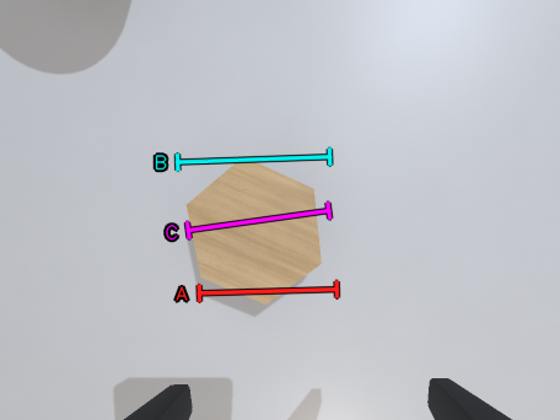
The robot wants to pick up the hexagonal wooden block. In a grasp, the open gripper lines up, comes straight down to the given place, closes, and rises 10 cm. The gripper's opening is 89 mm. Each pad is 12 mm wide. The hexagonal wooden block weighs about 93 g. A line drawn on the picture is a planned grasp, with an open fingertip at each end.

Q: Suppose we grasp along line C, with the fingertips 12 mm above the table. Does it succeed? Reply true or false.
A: true
